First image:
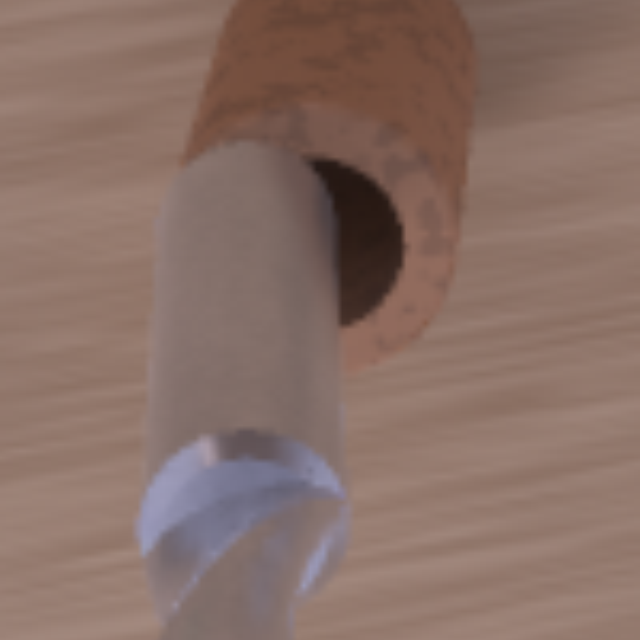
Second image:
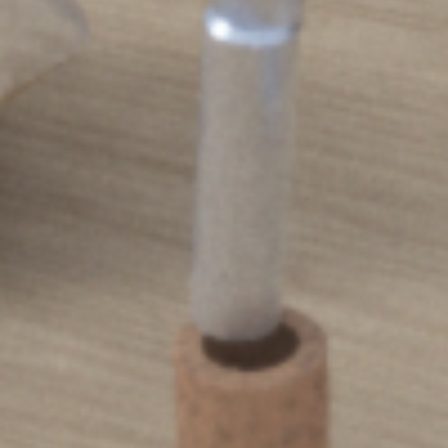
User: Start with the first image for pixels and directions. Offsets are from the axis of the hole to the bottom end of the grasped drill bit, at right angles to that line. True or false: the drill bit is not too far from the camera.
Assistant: True

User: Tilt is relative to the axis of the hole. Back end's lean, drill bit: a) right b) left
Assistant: a

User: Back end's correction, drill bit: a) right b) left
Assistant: b

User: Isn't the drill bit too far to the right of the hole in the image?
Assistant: No

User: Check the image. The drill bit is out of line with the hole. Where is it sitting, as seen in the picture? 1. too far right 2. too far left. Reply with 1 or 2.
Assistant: 2
